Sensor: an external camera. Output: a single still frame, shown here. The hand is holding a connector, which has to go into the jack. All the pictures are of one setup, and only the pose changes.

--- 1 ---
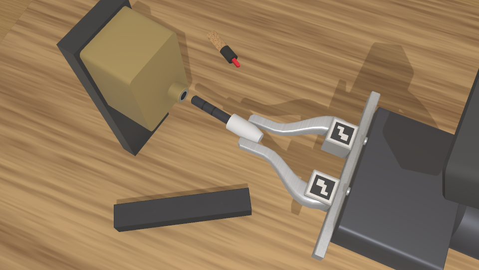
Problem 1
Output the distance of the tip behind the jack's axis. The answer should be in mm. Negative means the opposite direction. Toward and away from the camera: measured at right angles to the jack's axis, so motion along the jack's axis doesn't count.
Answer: -4.6
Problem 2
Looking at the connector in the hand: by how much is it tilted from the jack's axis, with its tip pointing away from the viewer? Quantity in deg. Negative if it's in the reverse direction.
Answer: -1
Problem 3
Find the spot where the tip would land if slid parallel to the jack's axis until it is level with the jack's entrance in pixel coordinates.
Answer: (182, 92)

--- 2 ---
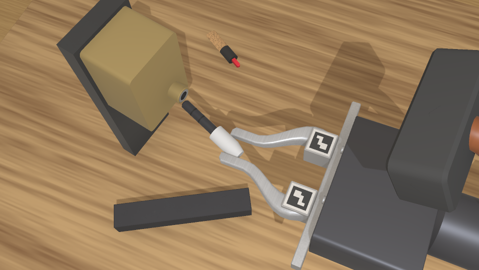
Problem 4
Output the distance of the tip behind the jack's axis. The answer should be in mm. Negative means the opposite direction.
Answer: 1.5
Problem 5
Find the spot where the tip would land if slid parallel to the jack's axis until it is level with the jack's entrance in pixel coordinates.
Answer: (181, 101)

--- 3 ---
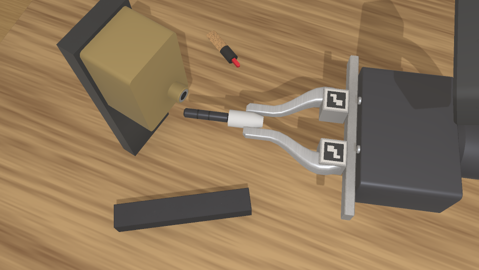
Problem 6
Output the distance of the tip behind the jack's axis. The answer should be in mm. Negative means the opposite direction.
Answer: -3.1
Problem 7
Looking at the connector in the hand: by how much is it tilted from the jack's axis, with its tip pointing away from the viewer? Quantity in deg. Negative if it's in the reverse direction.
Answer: -11
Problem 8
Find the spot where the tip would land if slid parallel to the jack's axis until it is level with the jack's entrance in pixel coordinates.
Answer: (174, 107)
